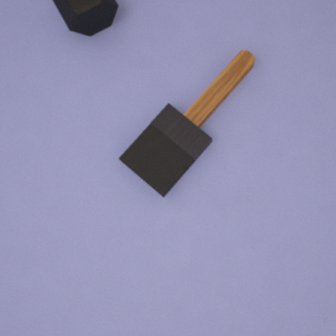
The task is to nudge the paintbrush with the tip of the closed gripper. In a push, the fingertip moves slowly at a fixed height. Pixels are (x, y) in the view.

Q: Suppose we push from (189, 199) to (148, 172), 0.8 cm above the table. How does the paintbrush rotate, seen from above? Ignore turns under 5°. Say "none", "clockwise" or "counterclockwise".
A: clockwise
